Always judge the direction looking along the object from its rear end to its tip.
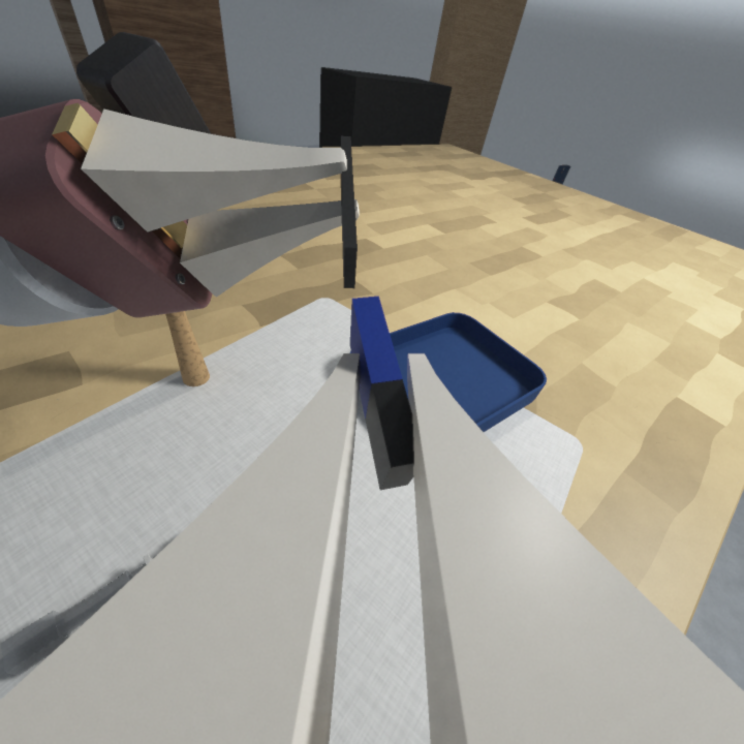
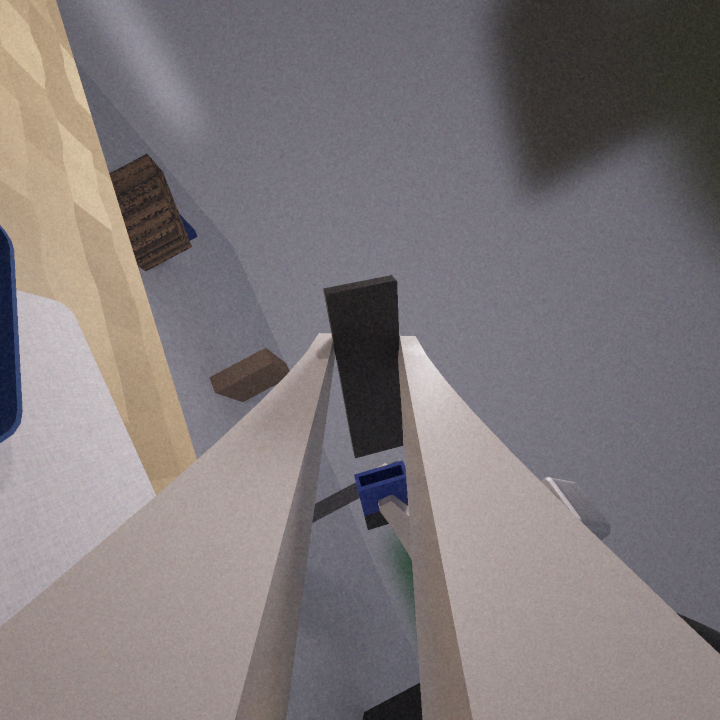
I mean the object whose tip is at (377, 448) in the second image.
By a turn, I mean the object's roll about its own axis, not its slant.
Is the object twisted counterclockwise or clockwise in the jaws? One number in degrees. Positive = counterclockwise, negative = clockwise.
16

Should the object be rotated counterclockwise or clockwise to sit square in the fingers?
clockwise
